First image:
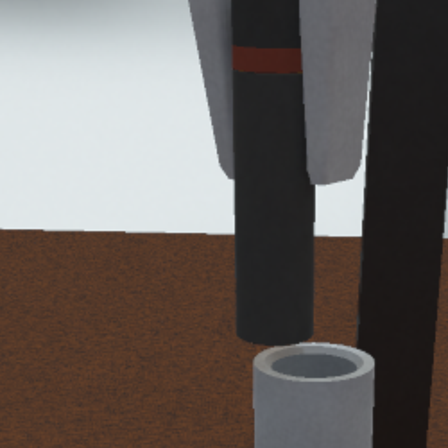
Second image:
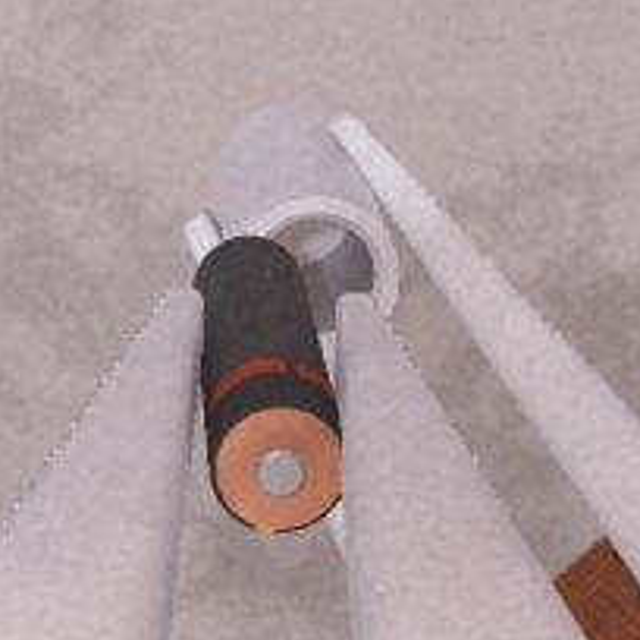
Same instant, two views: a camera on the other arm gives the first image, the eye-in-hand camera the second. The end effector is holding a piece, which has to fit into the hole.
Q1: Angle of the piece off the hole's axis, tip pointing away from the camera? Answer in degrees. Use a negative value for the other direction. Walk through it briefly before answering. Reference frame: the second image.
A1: Tip at (248, 287)
30 mm back along its center line: (268, 401)
If it were straight, that would be at (268, 401)
The difference has a component of 0.0 px away from the camera
At about 11.83 px/mm, that's 0.0 / 11.83 = 0.0 mm
Its rear end leans asin(0.0 / 30) = 0° that way
Answer: 0
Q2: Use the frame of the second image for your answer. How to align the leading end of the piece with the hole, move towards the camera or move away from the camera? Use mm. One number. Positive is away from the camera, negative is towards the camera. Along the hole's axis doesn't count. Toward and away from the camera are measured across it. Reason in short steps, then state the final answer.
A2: The second image: tip at (248, 287), hole at (315, 279)
The first image: tip at (274, 335), hole at (314, 361)
Let g be the gap along the axis, d the offset away from the second image's camera, and s the offset to the right in the second image
s ≈ -6.3 mm
In the second image it looks -1.0 mm out along the axis: 0.31 g + 0.95 d + 0.05 s = -1.0
In the first image it looks 3.4 mm out along the axis: 0.95 g - 0.3 d - 0.12 s = 3.4
Solving: g = 2.3 mm, d = -1.5 mm
Answer: +1.5
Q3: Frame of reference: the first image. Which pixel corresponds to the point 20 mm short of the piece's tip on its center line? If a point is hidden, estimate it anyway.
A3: (274, 187)
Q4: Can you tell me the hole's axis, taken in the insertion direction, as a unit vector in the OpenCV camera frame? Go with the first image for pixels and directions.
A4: [-0.03, 0.93, 0.37]
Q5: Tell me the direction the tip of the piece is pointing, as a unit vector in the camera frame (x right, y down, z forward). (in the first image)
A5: [-0.03, 0.93, 0.37]
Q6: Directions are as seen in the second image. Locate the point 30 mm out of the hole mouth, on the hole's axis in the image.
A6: (346, 389)
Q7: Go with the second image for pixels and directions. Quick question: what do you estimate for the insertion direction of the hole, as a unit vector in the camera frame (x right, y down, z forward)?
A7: [-0.08, -0.26, 0.96]
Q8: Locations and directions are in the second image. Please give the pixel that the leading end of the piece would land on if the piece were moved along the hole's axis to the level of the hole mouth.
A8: (246, 280)
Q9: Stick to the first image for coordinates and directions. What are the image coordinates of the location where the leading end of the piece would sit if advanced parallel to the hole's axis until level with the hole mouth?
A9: (274, 352)
